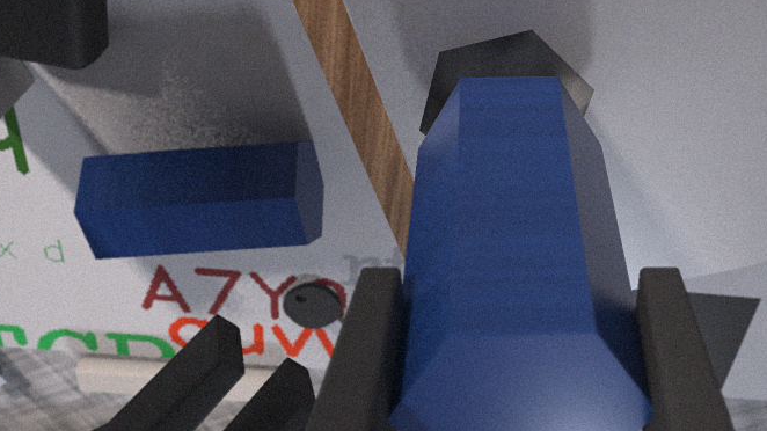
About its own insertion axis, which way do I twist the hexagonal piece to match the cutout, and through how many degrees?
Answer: Counterclockwise, through 14 degrees.
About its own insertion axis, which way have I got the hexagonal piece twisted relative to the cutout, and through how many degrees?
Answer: Clockwise, through 14 degrees.
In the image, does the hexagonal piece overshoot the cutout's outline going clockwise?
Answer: Yes.
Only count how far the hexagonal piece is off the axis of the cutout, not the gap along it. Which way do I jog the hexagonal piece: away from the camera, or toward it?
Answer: toward
